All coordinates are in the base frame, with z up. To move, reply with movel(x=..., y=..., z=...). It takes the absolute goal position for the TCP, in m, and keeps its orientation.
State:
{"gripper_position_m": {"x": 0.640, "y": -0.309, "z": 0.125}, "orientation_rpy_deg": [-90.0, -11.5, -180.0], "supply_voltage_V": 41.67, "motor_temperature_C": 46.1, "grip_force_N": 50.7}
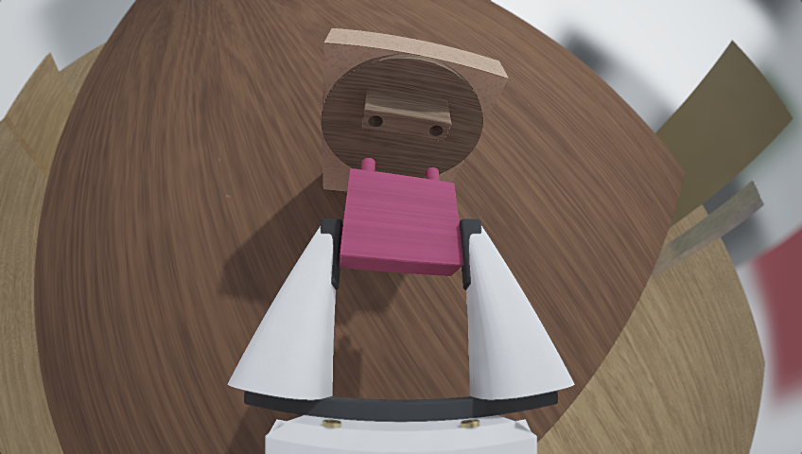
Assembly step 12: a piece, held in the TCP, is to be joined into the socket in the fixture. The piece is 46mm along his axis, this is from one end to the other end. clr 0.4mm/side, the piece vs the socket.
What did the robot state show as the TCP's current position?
{"x": 0.640, "y": -0.309, "z": 0.125}
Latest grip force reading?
50.7 N
